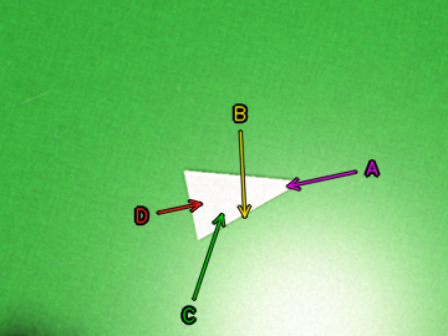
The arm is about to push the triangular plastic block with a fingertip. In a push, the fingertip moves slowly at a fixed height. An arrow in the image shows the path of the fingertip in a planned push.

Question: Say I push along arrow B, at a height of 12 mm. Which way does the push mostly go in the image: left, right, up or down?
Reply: down

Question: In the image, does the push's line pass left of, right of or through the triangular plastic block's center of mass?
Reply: Right of it

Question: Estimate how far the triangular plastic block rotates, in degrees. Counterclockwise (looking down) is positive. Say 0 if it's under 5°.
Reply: -46
